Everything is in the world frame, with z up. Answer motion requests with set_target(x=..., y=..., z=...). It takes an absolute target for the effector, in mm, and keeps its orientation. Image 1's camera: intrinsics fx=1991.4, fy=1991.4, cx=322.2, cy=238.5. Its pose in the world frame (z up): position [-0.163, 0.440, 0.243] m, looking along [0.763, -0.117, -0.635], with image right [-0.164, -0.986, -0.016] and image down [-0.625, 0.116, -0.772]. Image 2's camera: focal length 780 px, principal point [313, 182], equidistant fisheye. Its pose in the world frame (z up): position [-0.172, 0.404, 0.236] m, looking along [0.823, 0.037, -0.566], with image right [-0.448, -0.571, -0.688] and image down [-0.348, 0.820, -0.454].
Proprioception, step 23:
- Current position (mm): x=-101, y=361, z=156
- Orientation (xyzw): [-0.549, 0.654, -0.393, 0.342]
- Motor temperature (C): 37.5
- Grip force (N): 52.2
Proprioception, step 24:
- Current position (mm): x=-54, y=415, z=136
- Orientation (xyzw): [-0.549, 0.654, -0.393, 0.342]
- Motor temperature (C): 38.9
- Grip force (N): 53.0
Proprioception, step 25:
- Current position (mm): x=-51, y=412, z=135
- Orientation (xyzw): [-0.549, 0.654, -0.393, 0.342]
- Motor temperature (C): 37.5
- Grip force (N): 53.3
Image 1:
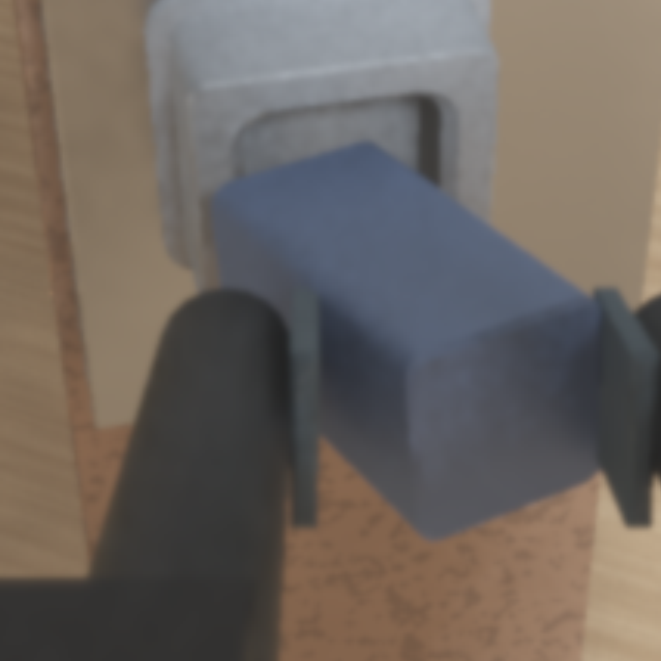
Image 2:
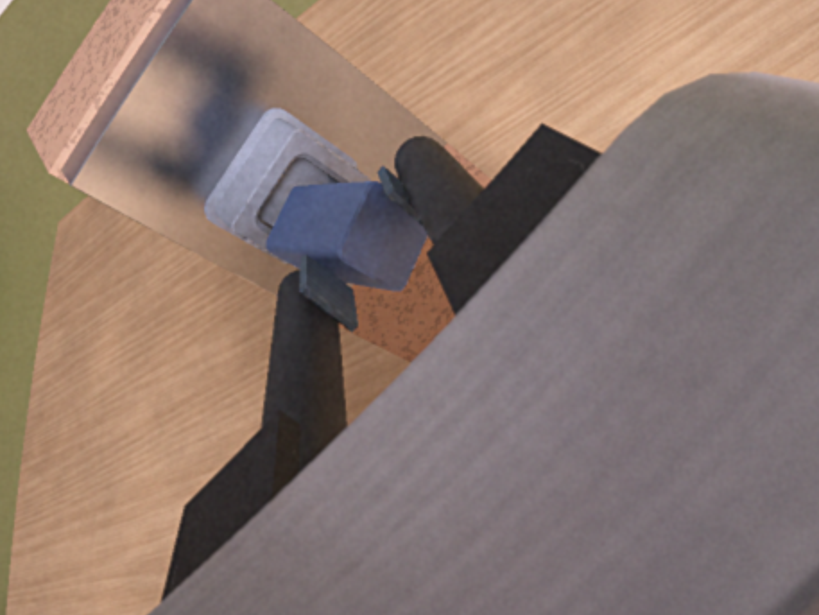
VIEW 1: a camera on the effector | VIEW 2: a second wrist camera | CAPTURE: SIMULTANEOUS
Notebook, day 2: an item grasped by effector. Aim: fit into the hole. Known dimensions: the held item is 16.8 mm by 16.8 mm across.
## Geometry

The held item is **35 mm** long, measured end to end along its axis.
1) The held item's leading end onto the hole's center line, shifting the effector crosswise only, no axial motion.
set_target(x=-51, y=407, z=137)
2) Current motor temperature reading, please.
37.5 C
